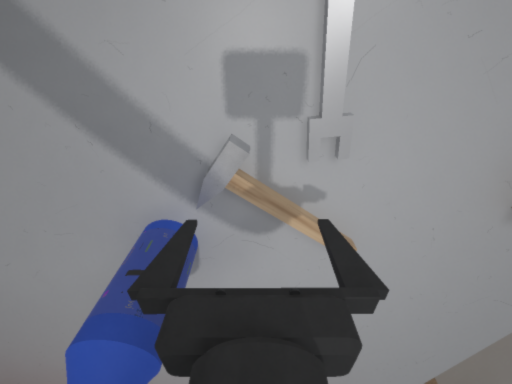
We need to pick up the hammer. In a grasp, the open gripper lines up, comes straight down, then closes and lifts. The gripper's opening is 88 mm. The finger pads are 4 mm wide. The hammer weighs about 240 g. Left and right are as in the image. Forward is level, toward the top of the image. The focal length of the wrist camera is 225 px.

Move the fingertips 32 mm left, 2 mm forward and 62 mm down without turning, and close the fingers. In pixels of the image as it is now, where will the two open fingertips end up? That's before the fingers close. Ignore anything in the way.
(177, 179) and (269, 178)

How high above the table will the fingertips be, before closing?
15 mm

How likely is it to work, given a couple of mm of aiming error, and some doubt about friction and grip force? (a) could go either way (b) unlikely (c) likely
c

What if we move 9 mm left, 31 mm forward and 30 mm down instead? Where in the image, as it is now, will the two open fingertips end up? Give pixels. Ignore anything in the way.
(189, 165) and (303, 164)

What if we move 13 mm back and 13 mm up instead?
(195, 247) and (319, 246)

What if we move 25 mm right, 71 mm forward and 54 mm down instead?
(232, 105) and (346, 104)

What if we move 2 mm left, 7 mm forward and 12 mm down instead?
(196, 204) and (312, 204)
